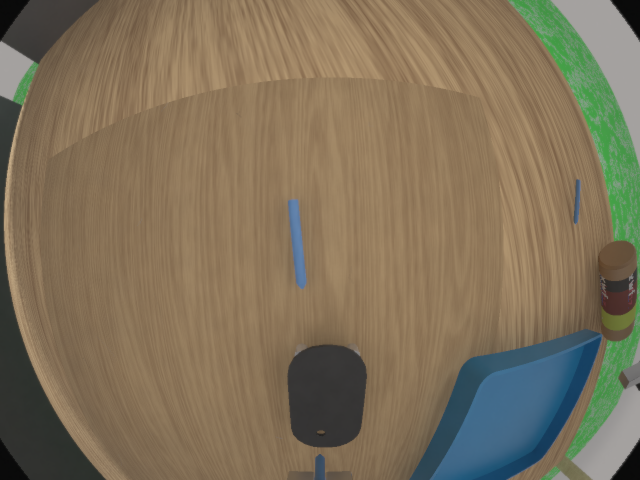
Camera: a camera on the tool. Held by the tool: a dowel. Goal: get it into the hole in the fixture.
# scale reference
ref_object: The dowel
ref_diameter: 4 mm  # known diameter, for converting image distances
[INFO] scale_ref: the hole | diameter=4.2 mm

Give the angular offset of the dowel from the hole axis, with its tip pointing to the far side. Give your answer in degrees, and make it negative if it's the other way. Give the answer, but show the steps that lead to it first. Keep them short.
Tip at [319, 454]
10 mm back along its center line: [319, 471]
If it were straight, that would be at [319, 471]
The difference has a component of 0.0 px to the near side
At about 1.19 px/mm, that's 0.0 / 1.19 = 0.0 mm
Its back end leans asin(0.0 / 10) = 0° that way
=> 0

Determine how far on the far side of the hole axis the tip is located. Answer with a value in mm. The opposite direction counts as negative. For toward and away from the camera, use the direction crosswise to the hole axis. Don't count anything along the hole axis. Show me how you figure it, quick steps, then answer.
Tip at [319, 454], hole at [321, 433]
Gap along the axis ≈ 11.5 mm
Pushed straight in, it lands at [319, 436]
Its miss has a component of 3.4 px to the far side
Scale that way ≈ 1.3 px/mm
Offset = 3.4 / 1.3 = 2.6 mm
=> +2.6

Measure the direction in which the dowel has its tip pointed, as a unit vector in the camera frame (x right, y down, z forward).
[0.00, 0.00, 1.00]

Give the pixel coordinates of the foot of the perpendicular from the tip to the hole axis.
[321, 451]
